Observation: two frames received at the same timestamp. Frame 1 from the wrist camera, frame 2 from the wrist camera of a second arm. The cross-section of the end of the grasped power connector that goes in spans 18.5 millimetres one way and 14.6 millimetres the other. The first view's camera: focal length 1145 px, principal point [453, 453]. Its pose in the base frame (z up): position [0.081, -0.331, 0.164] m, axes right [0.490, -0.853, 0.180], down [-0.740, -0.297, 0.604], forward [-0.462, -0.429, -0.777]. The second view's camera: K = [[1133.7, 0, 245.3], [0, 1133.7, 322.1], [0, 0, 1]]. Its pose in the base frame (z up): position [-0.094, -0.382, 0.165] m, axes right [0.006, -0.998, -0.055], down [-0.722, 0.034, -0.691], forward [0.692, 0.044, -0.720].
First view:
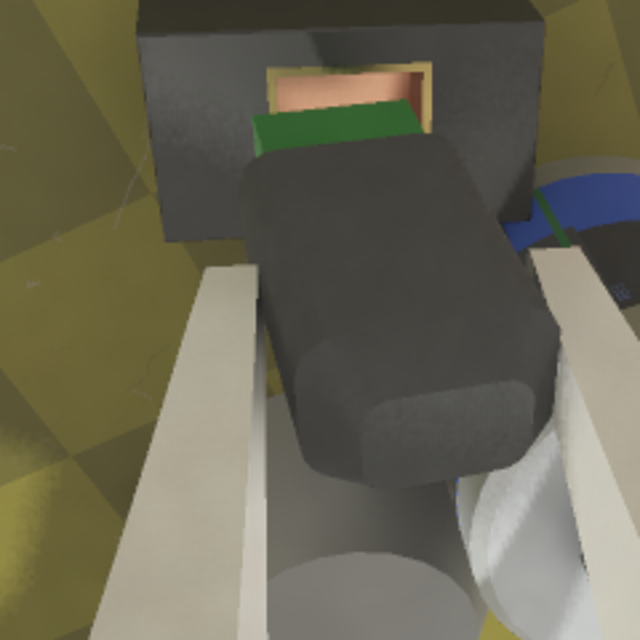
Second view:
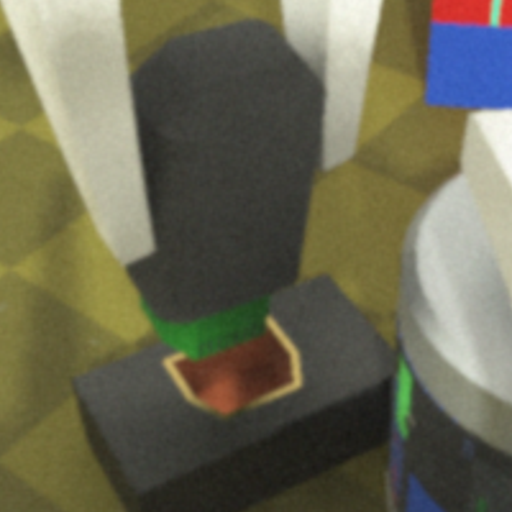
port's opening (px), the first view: [352, 130]
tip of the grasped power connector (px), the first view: [332, 162]
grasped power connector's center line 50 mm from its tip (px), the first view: [442, 422]
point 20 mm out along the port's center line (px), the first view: [370, 195]
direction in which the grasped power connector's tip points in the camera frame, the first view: [-0.28, -0.66, 0.70]
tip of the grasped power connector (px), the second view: [209, 318]
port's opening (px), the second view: [239, 369]
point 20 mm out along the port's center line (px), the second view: [231, 287]
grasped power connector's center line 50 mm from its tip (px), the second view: [228, 62]
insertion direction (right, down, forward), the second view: [0.06, 0.69, 0.72]
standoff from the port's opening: 13 mm
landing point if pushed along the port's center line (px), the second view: [215, 372]
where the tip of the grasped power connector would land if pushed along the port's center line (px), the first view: [322, 120]

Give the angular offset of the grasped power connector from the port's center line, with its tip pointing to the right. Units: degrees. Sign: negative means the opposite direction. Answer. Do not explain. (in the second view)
-7

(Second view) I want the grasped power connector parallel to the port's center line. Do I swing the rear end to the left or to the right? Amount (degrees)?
left, 7°

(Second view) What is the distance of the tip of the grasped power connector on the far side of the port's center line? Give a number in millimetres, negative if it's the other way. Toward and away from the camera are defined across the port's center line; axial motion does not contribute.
0

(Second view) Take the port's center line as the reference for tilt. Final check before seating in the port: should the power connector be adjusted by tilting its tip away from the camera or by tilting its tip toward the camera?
It should be adjusted by tilting its tip 2° toward the camera.

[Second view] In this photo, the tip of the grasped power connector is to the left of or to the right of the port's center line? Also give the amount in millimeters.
left, 4 mm

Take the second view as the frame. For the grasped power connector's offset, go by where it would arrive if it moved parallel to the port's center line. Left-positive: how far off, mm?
4 mm

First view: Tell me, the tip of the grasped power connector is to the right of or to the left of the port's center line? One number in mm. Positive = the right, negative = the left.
-3

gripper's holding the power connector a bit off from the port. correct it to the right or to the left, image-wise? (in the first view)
to the right

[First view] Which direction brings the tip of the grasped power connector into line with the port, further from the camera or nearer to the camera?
further
